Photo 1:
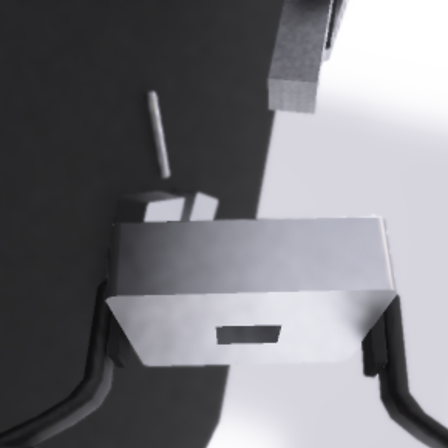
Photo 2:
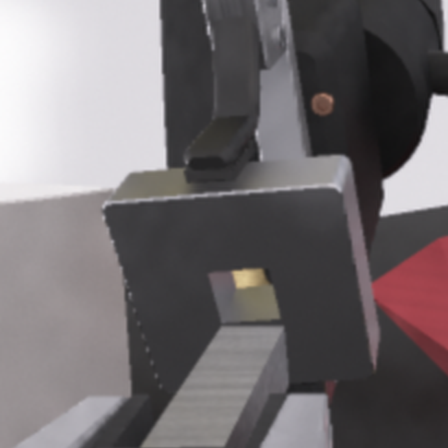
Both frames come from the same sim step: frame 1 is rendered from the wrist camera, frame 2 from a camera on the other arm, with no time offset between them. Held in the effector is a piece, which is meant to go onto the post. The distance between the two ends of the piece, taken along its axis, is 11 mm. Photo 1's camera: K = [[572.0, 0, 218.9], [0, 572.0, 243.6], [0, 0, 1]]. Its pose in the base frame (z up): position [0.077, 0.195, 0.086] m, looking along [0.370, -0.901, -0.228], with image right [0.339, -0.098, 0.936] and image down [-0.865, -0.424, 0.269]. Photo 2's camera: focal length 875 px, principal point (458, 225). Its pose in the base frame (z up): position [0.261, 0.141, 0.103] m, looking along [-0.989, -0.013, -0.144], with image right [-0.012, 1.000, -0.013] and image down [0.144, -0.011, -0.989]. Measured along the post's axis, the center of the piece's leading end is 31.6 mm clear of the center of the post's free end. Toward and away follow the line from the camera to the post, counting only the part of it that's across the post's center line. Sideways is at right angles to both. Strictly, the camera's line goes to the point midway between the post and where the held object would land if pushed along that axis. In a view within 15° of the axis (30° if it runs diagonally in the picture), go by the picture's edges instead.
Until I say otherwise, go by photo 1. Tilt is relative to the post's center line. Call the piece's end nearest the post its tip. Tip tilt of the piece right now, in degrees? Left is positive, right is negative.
+12.3°
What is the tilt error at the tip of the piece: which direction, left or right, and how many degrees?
Left, 12.3°
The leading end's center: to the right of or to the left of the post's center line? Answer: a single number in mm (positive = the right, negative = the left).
-2
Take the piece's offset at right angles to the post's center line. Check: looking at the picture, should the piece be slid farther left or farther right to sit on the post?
Farther right
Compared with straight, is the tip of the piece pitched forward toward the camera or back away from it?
The tip is pitched back away from the camera.
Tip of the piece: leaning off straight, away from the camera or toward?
Away
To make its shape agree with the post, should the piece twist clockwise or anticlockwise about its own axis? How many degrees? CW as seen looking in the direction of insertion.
anticlockwise, 4.2°
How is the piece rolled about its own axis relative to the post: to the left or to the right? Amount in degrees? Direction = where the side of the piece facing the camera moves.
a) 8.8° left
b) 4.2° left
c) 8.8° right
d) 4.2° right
d
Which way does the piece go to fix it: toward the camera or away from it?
Toward the camera, 10 mm.
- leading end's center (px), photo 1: (245, 272)
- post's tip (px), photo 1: (292, 96)
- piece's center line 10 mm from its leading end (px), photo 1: (247, 326)
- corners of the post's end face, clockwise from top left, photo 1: (268, 78), (317, 83), (314, 114), (268, 109)
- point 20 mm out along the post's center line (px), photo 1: (274, 190)
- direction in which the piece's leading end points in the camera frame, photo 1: [-0.02, -0.90, 0.43]
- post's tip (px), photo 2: (255, 355)
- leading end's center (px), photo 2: (244, 296)
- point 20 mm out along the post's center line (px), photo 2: (284, 301)
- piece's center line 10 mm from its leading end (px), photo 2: (256, 265)
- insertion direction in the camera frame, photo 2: [-0.01, 0.29, -0.96]
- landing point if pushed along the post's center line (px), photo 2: (189, 379)
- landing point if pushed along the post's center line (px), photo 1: (273, 126)
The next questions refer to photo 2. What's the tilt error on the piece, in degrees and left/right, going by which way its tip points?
6.6° right
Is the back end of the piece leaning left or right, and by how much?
Left, 6.6°
